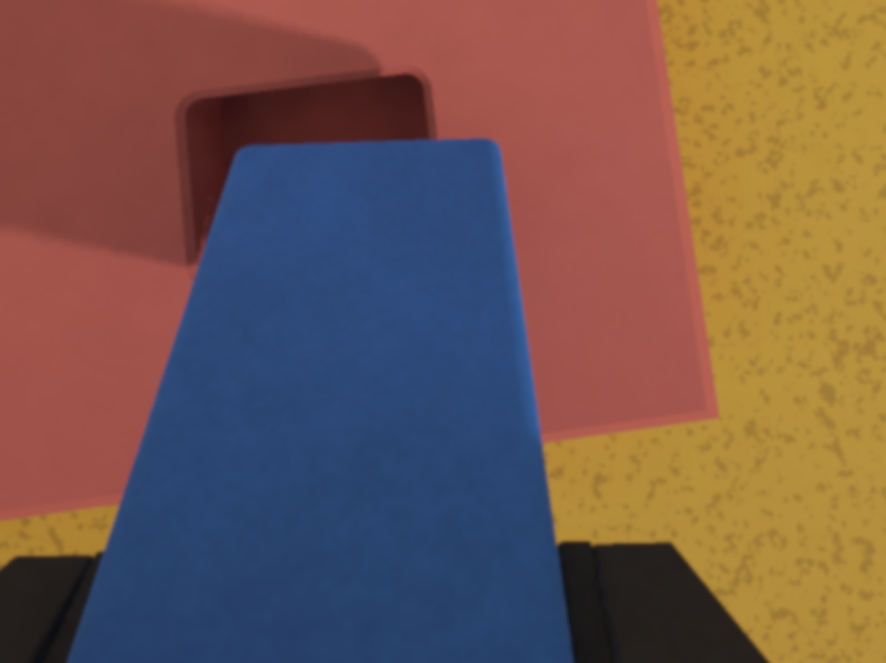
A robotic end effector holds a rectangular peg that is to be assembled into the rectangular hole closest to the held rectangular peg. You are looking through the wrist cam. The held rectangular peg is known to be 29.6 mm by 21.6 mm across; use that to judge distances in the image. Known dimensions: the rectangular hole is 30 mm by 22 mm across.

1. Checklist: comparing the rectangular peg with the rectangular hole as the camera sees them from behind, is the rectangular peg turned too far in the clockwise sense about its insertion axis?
Yes

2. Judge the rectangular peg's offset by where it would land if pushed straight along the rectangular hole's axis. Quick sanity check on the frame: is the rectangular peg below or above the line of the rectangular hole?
Below

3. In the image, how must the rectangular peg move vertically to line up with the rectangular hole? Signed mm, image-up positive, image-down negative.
+4.2 mm

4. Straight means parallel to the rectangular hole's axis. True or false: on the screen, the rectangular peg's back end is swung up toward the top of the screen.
False

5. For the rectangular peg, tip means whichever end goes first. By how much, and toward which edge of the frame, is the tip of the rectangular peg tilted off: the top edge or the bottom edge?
29.1° toward the top edge

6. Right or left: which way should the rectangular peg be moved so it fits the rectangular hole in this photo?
left
